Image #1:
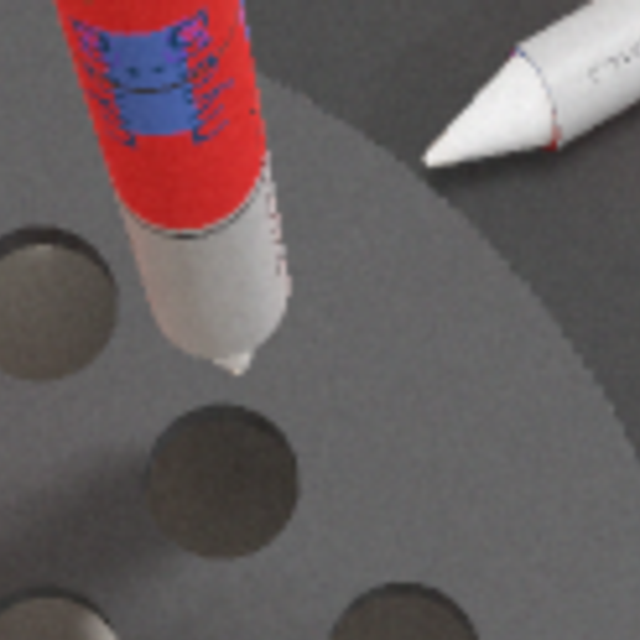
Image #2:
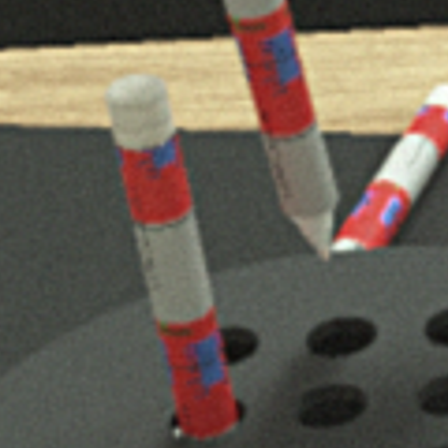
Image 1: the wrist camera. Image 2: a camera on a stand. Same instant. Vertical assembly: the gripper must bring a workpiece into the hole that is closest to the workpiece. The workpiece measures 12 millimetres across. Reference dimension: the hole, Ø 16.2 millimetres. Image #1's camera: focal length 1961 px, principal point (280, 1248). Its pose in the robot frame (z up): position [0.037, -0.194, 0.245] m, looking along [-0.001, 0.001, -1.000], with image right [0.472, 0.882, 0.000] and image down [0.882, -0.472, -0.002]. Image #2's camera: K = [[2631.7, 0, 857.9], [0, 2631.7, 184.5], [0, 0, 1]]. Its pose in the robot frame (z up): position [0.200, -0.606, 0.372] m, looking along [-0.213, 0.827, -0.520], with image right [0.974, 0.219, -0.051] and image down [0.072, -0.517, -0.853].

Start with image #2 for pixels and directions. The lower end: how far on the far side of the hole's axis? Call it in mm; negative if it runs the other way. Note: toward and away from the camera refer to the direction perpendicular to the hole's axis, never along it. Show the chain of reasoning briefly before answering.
Image #2: lower end at (325, 258), hole at (341, 336)
Image #1: lower end at (237, 367), hole at (221, 481)
Let g be the gap along the axis, d the offset away from image #2's camera, and s the offset to the right in image #2
s ≈ -0.2 mm
In image #2 it looks 17.7 mm out along the axis: 0.84 g + 0.55 d = 17.7
In image #1 it looks 2.3 mm across the axis (right is positive): 0.62 d + 0.79 s = 2.3
Solving: g = 18.5 mm, d = 4.0 mm
Answer: 4.0
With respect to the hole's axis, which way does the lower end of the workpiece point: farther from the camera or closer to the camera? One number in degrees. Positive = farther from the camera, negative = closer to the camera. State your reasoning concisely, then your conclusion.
If it were straight, the workpiece would be seen about 58° from end-on
It's seen about 56° from end-on
Its rear end leans 58 - 56 = 2° closer to the camera, so its lower end points farther from the camera
Answer: 2
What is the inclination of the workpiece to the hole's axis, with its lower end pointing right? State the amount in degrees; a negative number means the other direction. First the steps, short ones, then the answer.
Lower end at (325, 258)
50 mm back along its center line: (273, 69)
If it were straight, that would be at (288, 60)
The difference has a component of 16.3 px left
At about 4.83 px/mm, that's 16.3 / 4.83 = 3.4 mm
Its rear end leans asin(3.4 / 50) = 4° that way, so its lower end points right
Answer: 4
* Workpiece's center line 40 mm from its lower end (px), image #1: (180, 127)
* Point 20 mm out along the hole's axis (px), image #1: (215, 397)
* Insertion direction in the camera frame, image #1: [0.00, 0.00, 1.00]
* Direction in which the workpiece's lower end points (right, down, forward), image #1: [0.08, 0.00, 1.00]
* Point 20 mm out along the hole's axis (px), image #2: (327, 261)
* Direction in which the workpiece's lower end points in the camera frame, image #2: [0.10, 0.81, 0.57]
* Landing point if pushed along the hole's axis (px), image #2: (338, 327)
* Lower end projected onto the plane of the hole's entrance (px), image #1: (241, 448)
